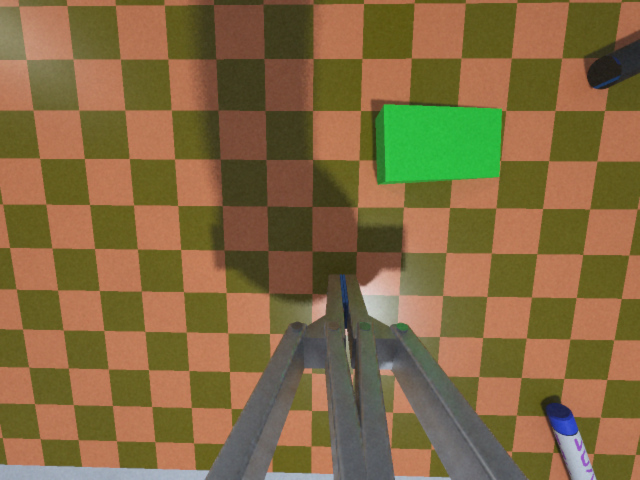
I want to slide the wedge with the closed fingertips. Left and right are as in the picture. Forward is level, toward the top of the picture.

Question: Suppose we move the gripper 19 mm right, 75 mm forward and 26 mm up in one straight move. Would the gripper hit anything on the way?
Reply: No

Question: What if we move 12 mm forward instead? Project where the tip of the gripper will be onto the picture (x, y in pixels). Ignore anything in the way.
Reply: (342, 267)

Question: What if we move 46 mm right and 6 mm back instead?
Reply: (421, 296)

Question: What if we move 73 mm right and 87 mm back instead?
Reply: (456, 421)
